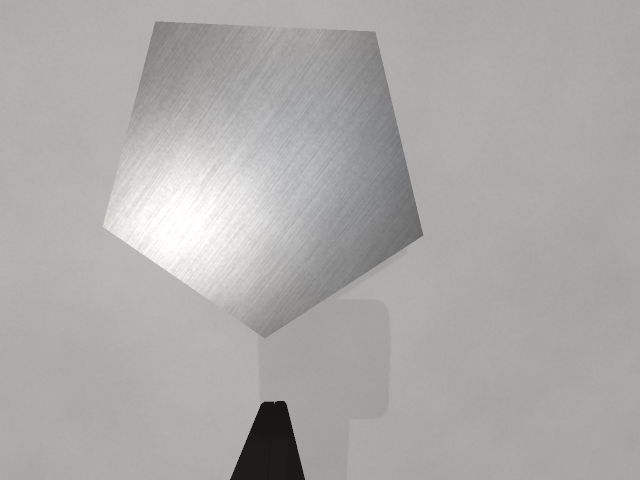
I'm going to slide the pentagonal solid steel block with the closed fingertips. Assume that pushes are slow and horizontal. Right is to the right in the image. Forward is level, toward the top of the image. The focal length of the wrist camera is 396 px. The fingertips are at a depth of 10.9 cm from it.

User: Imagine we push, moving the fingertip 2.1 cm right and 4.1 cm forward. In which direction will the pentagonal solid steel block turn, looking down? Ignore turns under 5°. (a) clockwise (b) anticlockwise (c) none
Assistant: b
